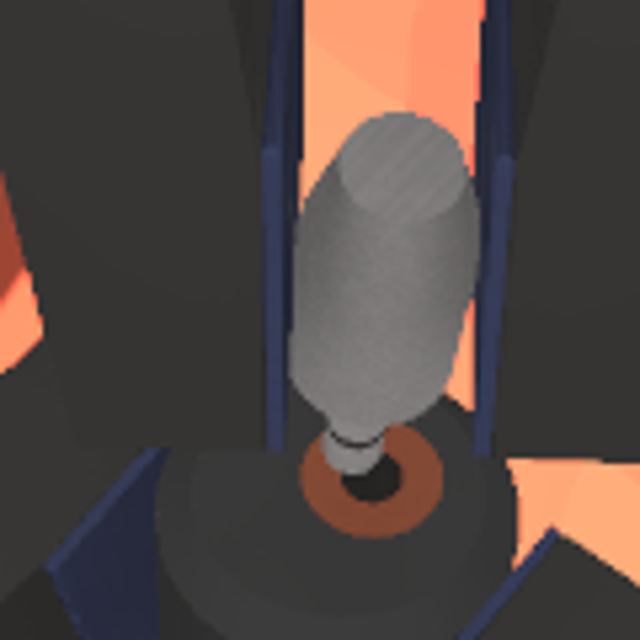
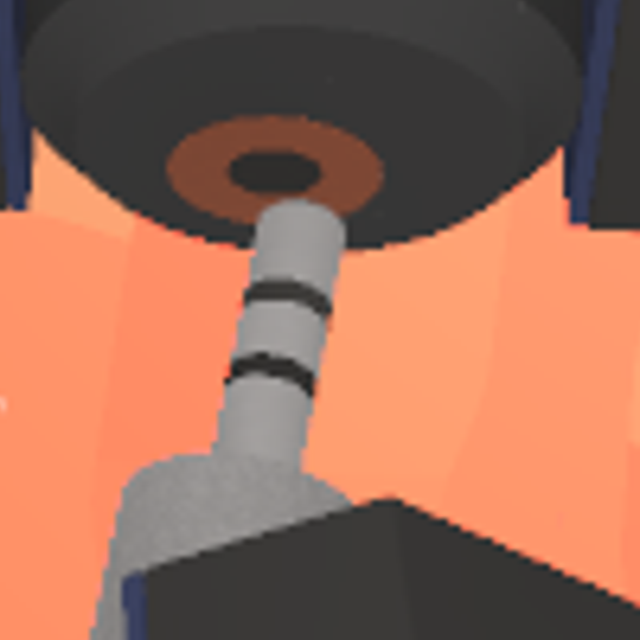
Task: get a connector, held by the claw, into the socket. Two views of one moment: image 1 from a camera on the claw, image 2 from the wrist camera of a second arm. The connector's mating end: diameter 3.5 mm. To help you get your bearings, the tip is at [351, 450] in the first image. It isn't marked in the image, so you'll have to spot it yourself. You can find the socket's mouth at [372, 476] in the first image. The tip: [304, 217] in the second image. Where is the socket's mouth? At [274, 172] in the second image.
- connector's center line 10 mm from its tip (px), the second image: [262, 429]
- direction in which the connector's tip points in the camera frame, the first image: [-0.08, 0.28, 0.96]
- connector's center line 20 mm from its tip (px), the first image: [378, 299]
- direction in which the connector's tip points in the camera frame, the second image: [0.16, -0.87, 0.46]
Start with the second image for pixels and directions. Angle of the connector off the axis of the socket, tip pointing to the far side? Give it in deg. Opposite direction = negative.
6.2
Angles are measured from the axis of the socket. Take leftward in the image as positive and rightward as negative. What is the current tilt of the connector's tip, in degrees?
-7.8°
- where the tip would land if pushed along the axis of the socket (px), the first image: [349, 472]
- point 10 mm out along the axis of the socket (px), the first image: [379, 382]
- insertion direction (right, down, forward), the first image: [-0.04, 0.44, 0.90]
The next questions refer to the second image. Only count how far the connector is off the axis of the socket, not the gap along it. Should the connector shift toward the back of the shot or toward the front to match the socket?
Toward the back
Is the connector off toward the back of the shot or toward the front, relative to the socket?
Toward the front
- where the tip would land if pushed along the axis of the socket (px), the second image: [305, 165]
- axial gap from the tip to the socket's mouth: 2 mm
